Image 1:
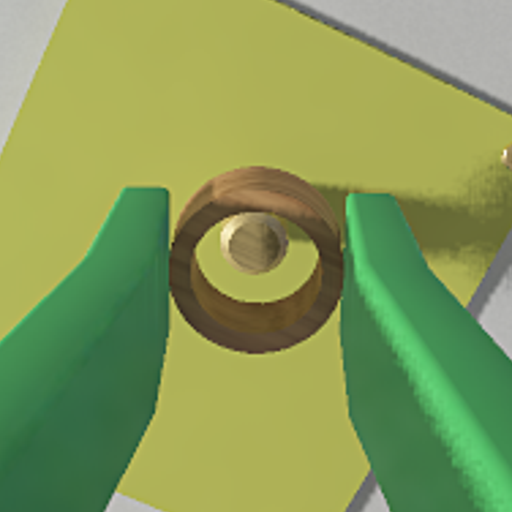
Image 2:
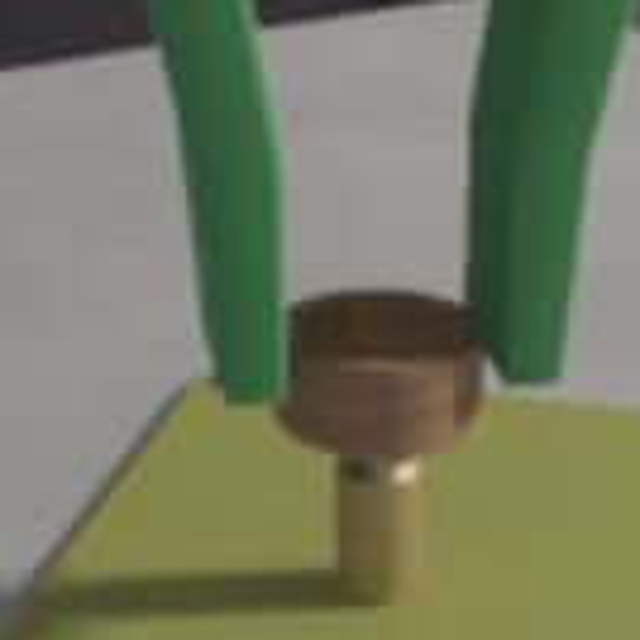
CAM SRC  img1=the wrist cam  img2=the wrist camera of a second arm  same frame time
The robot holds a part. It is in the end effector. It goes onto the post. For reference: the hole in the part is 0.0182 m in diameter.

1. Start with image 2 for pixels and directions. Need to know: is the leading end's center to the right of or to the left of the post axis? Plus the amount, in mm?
right, 0.1 mm

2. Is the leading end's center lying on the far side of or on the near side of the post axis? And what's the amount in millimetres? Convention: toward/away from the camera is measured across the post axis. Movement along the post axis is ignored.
near side, 2.8 mm

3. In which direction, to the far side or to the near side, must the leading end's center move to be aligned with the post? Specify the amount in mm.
far side, 2.8 mm
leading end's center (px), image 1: (257, 245)
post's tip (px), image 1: (254, 246)
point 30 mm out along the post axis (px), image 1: (251, 330)
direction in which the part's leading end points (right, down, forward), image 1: [0.01, -0.38, 0.92]
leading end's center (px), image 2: (378, 414)
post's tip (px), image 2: (378, 456)
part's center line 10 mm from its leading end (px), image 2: (379, 334)
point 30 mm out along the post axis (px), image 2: (379, 215)
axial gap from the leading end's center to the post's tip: 6.8 mm
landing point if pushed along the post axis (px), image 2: (378, 466)
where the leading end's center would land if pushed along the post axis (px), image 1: (257, 229)

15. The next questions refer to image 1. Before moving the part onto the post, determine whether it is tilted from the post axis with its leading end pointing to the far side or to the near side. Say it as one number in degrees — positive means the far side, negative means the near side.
0.0
